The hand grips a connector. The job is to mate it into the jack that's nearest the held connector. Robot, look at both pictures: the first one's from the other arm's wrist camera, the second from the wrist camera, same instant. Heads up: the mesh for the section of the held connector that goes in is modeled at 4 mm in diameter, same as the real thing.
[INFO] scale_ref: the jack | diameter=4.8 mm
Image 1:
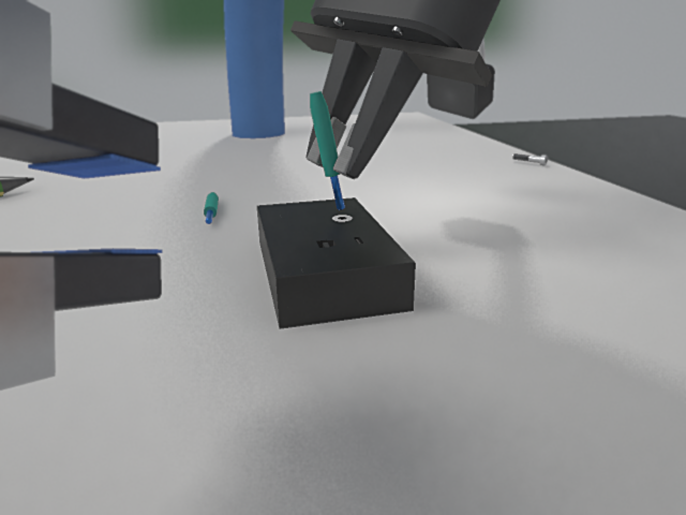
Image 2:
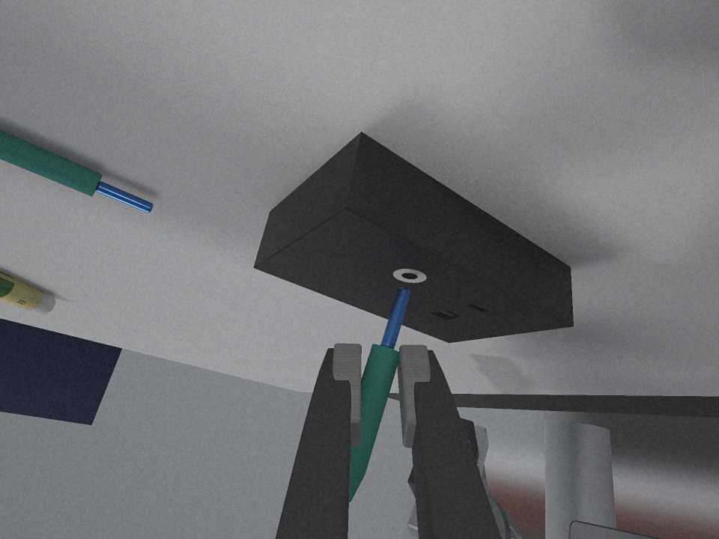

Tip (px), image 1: (341, 209)
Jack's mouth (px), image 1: (342, 218)
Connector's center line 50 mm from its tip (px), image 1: (318, 108)
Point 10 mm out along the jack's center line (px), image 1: (342, 199)
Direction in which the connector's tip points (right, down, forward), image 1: [0.21, 0.91, 0.36]
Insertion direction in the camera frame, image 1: [0.01, 0.92, 0.39]
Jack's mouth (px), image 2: (409, 275)
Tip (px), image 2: (405, 289)
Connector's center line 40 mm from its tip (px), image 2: (362, 428)
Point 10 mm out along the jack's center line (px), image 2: (405, 307)
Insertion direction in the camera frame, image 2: [0.16, -0.90, 0.40]
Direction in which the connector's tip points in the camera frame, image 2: [0.31, -0.91, 0.27]
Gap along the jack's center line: 5 mm
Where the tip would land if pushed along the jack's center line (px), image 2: (406, 275)
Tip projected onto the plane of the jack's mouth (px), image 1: (341, 217)
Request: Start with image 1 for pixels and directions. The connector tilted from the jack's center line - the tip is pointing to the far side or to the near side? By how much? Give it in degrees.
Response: Near side, 1.0°
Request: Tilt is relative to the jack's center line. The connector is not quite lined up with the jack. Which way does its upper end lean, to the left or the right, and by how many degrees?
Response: To the left, 11.2°
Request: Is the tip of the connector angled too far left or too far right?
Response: Too far right
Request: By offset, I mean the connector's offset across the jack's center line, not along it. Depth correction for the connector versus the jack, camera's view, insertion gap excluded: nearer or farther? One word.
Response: nearer
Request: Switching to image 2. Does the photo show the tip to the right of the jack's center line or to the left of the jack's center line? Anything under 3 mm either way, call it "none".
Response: none
